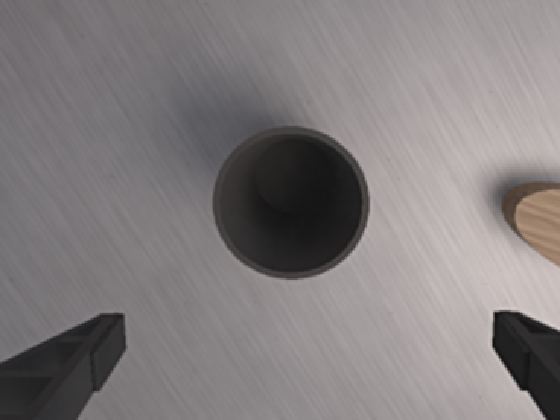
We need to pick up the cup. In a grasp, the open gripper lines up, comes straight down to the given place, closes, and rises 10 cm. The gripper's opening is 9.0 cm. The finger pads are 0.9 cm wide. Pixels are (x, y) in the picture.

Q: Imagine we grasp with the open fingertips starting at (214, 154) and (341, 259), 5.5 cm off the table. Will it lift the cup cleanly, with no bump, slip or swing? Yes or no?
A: Yes
